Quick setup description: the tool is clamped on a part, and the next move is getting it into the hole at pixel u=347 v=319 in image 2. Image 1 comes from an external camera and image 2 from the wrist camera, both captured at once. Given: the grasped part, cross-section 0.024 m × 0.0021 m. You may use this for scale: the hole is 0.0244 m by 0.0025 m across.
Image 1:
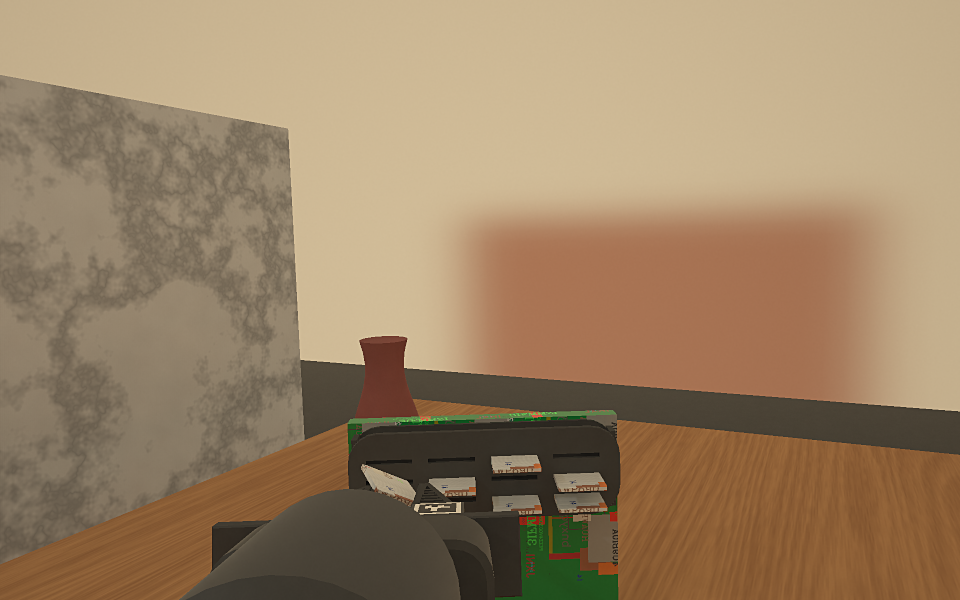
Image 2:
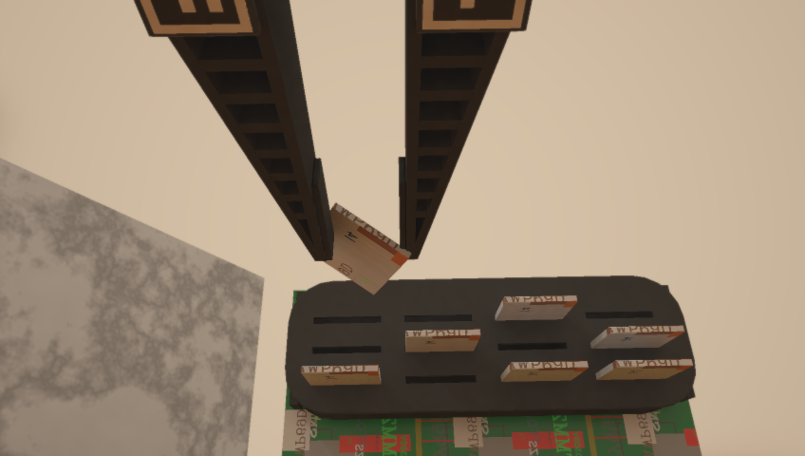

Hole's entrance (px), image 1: (388, 462)
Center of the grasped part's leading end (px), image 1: (384, 474)
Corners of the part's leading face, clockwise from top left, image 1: (362, 463), (407, 480), (405, 484), (360, 467)
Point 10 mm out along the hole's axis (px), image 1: (386, 469)
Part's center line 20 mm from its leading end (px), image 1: (394, 490)
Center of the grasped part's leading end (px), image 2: (343, 271)
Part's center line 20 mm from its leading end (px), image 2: (360, 247)
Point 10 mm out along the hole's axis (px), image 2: (344, 311)
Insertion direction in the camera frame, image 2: [0.00, 0.44, 0.90]
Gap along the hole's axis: 32.9 mm
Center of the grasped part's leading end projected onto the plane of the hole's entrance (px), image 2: (352, 305)
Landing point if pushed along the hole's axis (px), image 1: (391, 452)

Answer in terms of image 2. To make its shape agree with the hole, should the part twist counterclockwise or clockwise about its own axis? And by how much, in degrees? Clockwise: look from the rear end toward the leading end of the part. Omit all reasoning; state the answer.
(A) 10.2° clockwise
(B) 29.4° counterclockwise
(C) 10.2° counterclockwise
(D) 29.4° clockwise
B

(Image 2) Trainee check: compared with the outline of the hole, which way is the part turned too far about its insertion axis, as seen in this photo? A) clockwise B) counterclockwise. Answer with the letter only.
A

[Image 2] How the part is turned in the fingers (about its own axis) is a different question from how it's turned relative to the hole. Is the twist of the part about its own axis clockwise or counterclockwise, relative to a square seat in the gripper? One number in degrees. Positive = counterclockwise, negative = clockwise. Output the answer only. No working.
-29.7

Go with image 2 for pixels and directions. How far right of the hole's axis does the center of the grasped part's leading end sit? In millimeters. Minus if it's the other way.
3.1

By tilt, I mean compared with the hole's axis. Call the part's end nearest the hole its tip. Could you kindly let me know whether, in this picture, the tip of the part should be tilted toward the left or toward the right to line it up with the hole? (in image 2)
The tip should be tilted toward the right.

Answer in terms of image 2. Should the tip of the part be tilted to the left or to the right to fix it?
The tip should be tilted to the right.

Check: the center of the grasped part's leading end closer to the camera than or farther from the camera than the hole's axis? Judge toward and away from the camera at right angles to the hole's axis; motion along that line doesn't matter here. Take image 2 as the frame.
Farther

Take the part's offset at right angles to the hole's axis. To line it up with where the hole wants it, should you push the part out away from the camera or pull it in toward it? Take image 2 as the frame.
Pull in

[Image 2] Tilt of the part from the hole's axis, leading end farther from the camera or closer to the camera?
Farther

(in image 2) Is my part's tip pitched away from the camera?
Yes.

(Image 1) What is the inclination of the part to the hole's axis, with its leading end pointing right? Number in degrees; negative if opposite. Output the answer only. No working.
-18.8

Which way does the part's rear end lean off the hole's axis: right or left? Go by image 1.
Right
